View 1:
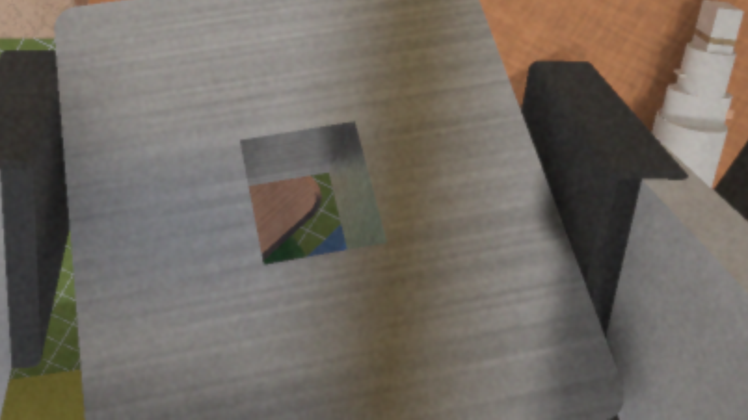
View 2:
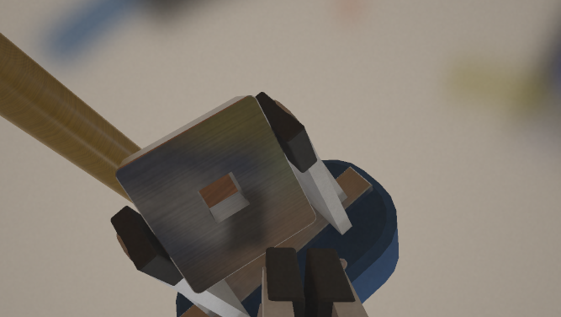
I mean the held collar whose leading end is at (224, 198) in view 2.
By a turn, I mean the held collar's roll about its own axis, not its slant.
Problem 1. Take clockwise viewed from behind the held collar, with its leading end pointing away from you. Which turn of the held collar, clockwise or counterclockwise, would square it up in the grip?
clockwise
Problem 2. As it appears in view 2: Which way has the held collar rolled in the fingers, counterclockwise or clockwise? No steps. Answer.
clockwise
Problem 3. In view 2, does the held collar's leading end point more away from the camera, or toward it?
toward
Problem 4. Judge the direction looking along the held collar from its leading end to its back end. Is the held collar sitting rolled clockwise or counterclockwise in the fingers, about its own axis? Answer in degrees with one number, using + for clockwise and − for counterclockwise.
10
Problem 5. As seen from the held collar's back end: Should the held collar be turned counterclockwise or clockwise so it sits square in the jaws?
clockwise
